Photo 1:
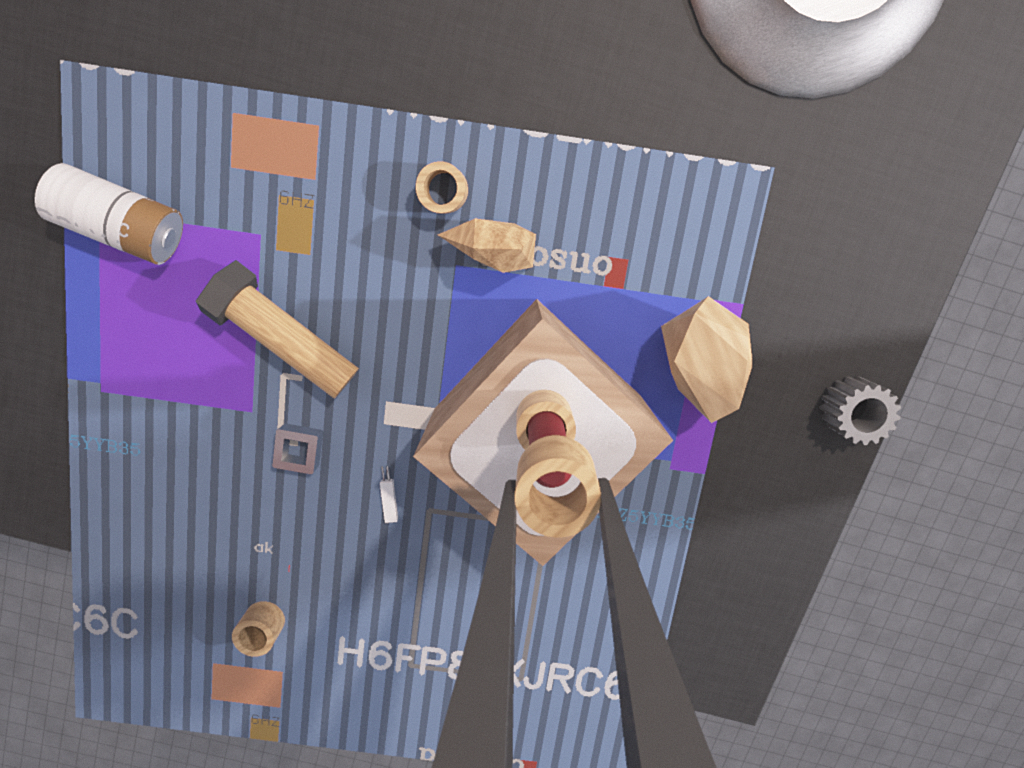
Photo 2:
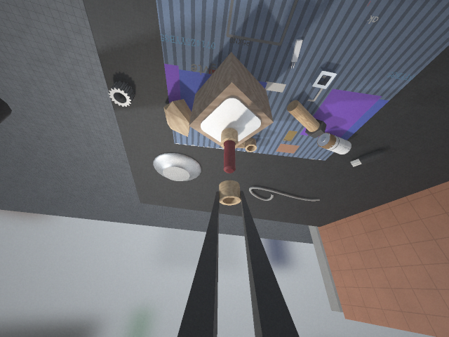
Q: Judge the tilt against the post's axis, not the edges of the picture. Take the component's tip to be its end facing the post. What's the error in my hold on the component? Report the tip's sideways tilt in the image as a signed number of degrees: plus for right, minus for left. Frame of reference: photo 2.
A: -2°

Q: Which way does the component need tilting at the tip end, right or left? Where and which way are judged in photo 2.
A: Right

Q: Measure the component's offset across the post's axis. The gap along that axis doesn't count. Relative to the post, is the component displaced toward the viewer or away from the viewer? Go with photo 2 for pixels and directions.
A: Away from the viewer

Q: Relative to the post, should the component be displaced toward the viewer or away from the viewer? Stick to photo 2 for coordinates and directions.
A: Toward the viewer
